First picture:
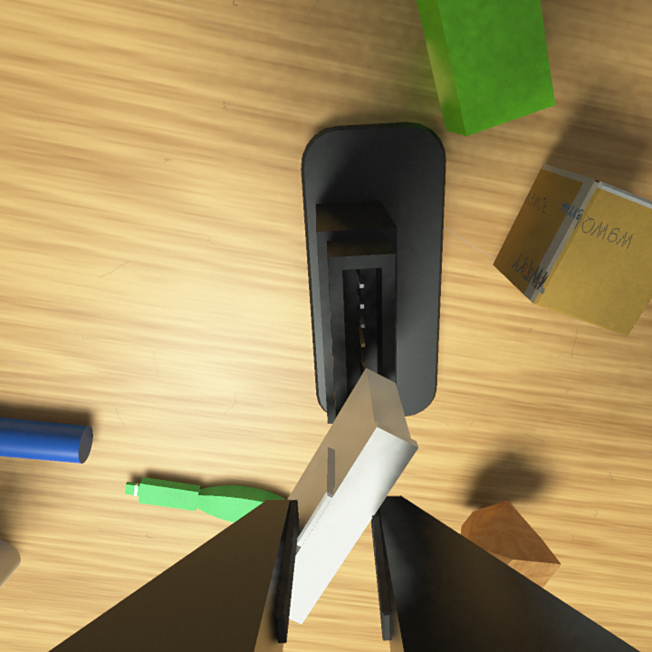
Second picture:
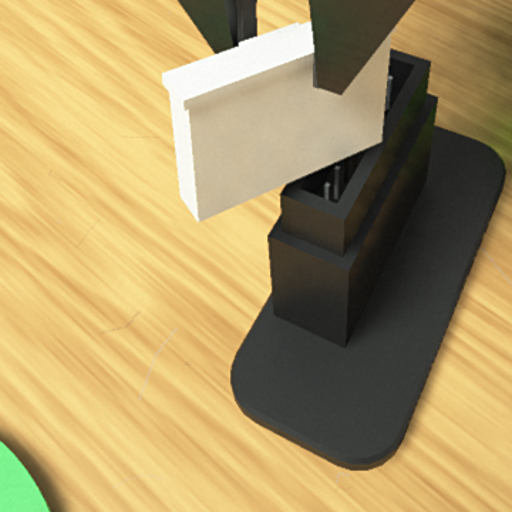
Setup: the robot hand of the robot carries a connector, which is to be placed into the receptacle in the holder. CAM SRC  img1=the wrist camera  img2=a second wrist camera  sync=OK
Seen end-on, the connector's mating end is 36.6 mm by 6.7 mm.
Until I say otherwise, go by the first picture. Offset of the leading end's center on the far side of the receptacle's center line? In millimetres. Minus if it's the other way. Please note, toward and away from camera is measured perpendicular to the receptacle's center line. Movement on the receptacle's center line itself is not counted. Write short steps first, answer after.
The first picture: leading end at [336, 447], receptacle at [364, 358]
The second picture: leading end at [284, 169], receptacle at [360, 122]
Let g be the gap along the axis, d the offset away from the first picture's camera, and s the offset to the right in the first picture
s ≈ -7.7 mm
In the first picture it looks 17.1 mm out along the axis: 0.47 g + 0.88 d + 0.07 s = 17.1
In the second picture it looks -8.8 mm out along the axis: 0.65 g - 0.72 d - 0.23 s = -8.8
Solving: g = 3.7 mm, d = 18.1 mm
=> 18.1
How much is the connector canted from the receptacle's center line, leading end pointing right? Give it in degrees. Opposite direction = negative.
1
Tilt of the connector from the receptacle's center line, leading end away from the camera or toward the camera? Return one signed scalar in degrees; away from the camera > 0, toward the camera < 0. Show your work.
If it were straight, the connector would be seen about 37° from end-on
It's seen about 30° from end-on
Its back end leans 37 - 30 = 7° toward the camera, so its leading end points away from the camera
=> 7
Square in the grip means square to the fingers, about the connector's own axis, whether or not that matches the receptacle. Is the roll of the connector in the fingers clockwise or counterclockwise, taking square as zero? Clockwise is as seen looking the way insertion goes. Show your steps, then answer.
Across its leading end, its midline runs from [322, 440] to [350, 454]
Square in the fingers, that would run from [320, 447] to [352, 446]
So it's rolled about 31° clockwise
=> clockwise
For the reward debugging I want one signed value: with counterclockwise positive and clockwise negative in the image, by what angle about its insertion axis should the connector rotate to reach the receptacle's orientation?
31°
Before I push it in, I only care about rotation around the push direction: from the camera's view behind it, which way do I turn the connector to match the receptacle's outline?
Counterclockwise
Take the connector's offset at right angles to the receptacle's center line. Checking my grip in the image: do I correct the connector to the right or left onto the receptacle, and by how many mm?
Right, 7.7 mm
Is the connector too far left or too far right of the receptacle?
left
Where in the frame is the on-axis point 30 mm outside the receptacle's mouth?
[382, 452]
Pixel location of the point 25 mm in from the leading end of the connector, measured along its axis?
[336, 525]
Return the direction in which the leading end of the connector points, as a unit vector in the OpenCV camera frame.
[0.02, -0.29, 0.96]
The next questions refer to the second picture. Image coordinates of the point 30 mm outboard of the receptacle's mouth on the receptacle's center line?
[367, 1]
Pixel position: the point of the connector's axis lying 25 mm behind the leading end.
[284, 54]
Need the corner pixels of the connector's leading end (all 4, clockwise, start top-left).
[180, 197], [359, 121], [381, 142], [198, 224]
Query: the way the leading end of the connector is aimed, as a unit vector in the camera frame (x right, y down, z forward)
[0.00, 0.81, 0.59]
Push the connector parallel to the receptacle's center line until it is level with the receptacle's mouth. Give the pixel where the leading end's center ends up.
[285, 182]
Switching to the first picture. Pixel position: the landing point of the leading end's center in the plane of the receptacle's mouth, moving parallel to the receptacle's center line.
[335, 436]
